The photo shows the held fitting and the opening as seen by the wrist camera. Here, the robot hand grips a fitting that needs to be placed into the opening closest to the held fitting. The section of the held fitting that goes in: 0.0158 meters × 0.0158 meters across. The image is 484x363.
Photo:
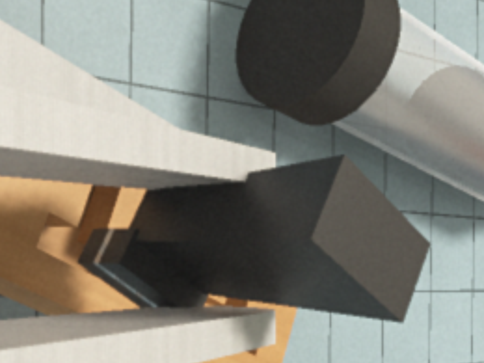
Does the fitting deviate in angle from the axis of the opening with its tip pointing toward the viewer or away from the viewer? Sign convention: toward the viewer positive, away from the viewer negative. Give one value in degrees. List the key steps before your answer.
If it were straight, the fitting would be seen about 39° from end-on
It's seen about 39° from end-on
Its rear end leans 39 - 39 = 0°
Answer: 0

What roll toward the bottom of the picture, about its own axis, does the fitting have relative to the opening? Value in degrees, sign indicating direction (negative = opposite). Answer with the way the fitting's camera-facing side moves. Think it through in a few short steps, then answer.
Across its tip, its midline runs from (115, 289) to (157, 198)
Matched to the opening, that would run from (120, 292) to (152, 194)
So it's rolled about 8° toward the top of the picture
Answer: -8

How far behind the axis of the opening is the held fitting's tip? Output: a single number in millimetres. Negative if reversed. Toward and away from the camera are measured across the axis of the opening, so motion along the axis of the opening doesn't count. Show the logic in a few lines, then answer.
Tip at (136, 242), opening at (95, 219)
Gap along the axis ≈ 11.6 mm
Pushed straight in, it lands at (87, 243)
Its miss has a component of 8.9 px toward the viewer
Scale that way ≈ 5.4 px/mm
Offset = 8.9 / 5.4 = 1.6 mm
Answer: -1.6

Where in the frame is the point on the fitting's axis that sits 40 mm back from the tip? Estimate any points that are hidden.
(356, 241)

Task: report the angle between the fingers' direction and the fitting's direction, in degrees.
72°

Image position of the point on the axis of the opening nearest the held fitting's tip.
(144, 217)

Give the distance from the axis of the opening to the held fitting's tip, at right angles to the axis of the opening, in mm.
3.9 mm
